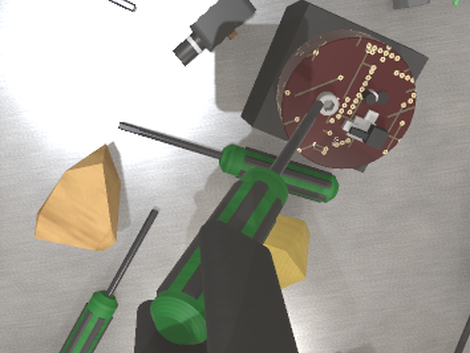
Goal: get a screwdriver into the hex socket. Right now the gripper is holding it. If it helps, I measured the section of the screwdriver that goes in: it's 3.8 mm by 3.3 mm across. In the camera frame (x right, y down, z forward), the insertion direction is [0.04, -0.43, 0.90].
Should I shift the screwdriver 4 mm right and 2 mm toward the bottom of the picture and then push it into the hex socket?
No. Swing the screwdriver's tail end 23° right and 13° toward the top of the picture, pivoting on its tip. Turn it 2° counterclockwise, as seen from its tail end. Then make that move, and slide it straight in.

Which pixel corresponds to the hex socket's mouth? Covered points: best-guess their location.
(328, 105)

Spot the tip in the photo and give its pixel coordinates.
(318, 104)

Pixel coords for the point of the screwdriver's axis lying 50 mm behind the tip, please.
(269, 181)

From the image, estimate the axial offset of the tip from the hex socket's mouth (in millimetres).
6 mm

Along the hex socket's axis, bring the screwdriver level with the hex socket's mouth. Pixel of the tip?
(316, 100)
